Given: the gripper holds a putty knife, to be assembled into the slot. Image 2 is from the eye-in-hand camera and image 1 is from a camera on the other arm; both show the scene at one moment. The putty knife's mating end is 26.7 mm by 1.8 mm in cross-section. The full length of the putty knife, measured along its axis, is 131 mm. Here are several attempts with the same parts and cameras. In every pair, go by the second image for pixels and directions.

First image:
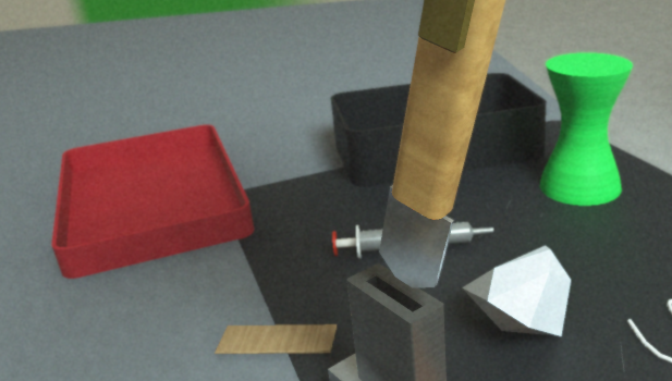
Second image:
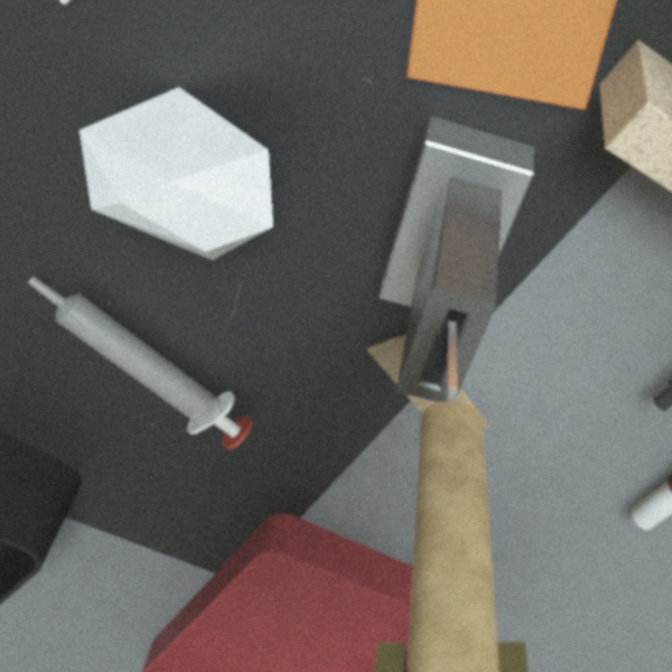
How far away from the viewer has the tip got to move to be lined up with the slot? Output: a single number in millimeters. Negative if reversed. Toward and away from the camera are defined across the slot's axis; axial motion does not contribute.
8

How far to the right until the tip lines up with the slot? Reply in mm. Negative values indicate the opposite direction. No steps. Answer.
-2

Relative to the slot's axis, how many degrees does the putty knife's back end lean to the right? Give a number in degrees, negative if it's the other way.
3

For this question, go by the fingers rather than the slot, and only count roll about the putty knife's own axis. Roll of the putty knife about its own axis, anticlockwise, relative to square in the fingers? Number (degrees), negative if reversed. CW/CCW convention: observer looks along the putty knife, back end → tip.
-2

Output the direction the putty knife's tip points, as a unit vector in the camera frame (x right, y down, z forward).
[-0.01, -0.45, 0.89]

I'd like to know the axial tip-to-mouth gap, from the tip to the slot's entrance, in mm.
9 mm

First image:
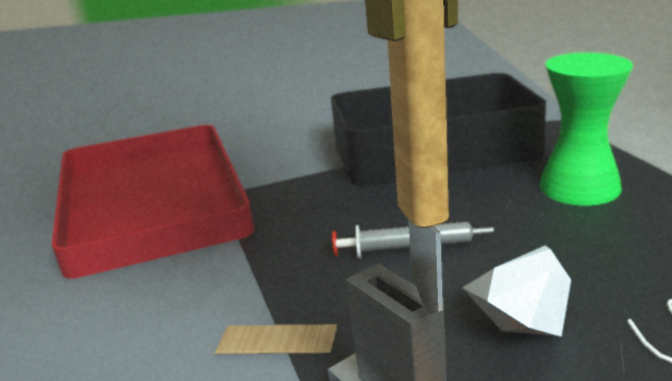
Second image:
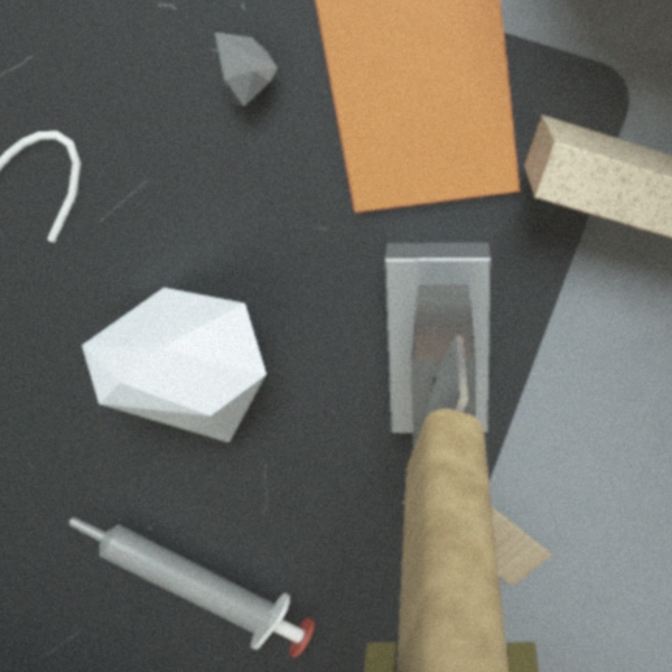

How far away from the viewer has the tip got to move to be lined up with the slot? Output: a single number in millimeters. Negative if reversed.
20

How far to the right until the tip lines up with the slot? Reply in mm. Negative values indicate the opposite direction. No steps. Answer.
0

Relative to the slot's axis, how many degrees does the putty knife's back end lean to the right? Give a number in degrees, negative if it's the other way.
1

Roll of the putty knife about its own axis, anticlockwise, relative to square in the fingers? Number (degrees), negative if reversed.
-19

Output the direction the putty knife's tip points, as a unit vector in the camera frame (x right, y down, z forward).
[-0.03, -0.41, 0.91]

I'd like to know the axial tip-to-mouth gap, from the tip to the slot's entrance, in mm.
2 mm

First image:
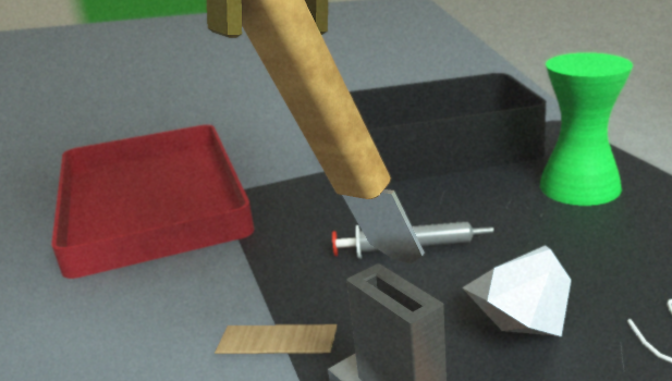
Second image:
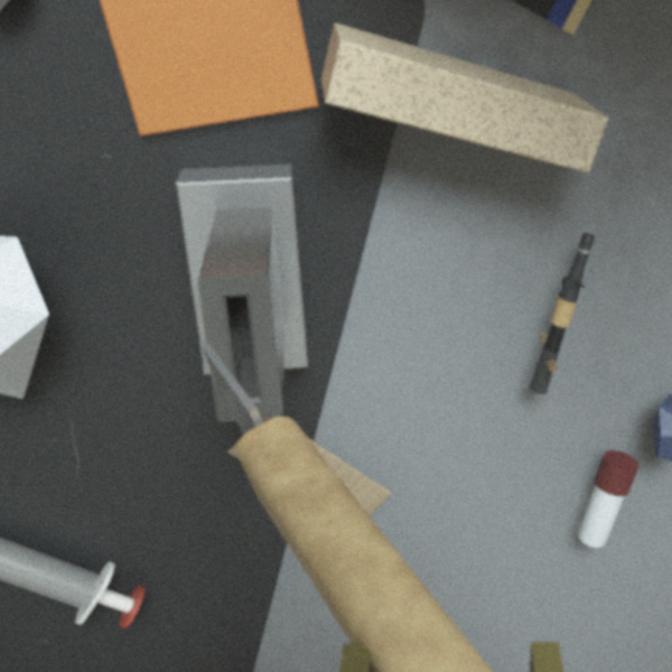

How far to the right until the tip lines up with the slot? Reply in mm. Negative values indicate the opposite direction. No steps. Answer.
6

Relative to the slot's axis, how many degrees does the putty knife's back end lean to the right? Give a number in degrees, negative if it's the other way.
21

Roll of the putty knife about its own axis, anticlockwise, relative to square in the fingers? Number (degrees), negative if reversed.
14

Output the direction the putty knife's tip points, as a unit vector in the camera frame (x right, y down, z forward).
[-0.52, -0.40, 0.76]

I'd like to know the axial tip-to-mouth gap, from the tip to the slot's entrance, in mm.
12 mm

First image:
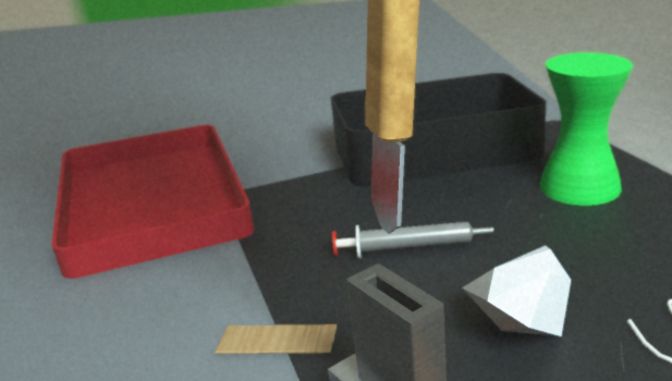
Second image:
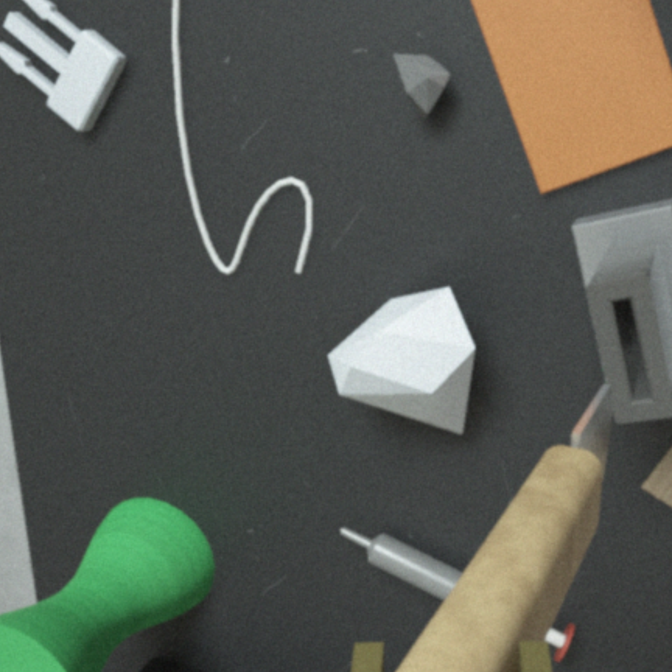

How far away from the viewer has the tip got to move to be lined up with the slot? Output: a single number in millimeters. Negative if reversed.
-13

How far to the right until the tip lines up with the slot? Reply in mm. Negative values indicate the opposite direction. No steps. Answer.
1

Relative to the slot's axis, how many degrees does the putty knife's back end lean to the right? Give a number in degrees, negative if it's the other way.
-6

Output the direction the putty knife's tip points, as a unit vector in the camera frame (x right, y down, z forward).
[0.36, -0.28, 0.89]

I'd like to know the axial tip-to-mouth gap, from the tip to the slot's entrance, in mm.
22 mm
